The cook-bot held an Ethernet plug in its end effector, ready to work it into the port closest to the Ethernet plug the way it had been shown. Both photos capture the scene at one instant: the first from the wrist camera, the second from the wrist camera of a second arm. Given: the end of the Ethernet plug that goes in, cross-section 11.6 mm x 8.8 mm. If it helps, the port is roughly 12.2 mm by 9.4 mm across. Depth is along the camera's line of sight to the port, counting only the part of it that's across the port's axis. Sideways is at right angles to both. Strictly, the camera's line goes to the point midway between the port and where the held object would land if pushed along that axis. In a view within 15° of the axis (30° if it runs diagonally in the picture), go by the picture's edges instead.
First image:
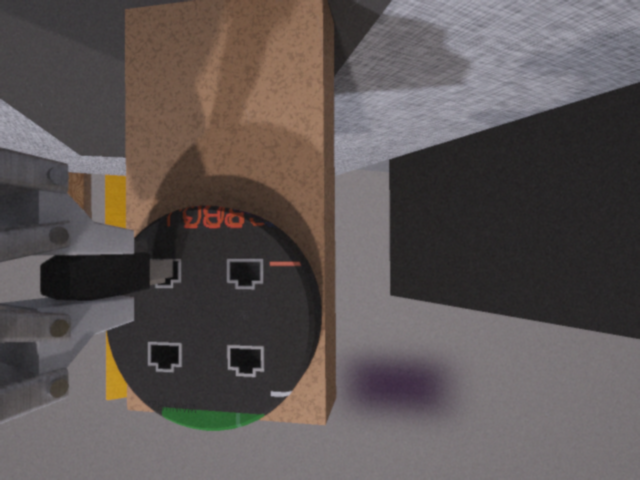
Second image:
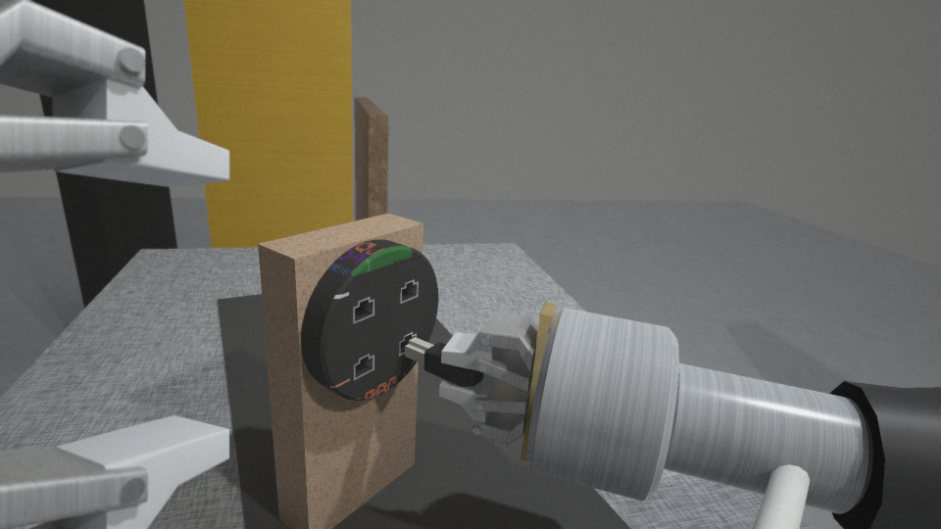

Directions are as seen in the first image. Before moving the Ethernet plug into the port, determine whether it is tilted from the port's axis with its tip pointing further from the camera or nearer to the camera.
Nearer
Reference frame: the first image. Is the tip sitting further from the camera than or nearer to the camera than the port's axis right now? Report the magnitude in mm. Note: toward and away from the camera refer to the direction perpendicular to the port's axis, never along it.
Further, 1 mm
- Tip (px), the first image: [159, 267]
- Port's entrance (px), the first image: [164, 270]
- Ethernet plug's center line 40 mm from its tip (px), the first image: [74, 277]
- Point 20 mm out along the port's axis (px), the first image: [130, 274]
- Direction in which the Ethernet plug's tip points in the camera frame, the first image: [0.22, -0.01, 0.97]
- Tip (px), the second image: [411, 347]
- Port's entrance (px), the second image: [407, 344]
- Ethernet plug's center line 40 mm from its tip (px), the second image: [468, 371]
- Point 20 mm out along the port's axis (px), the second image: [434, 357]
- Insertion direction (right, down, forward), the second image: [-0.80, -0.26, 0.54]
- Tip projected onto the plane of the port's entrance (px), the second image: [408, 345]
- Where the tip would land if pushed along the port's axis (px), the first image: [162, 267]
